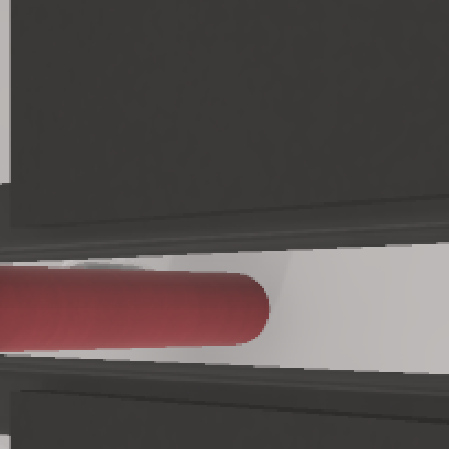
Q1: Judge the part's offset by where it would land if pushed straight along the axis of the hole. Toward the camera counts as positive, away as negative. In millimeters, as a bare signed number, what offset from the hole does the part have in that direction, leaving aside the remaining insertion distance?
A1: 12
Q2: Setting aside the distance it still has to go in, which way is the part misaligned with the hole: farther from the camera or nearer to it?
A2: Nearer
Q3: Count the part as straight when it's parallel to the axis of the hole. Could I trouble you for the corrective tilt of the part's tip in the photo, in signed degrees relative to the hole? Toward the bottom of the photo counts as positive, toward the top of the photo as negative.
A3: +8°
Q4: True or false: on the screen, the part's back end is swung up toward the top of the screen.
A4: False
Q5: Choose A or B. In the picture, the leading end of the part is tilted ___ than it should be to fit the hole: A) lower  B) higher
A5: B
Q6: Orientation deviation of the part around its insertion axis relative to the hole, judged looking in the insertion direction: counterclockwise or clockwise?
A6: counterclockwise
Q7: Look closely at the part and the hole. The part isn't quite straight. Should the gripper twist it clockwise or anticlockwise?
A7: clockwise
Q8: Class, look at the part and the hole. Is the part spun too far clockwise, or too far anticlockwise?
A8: anticlockwise
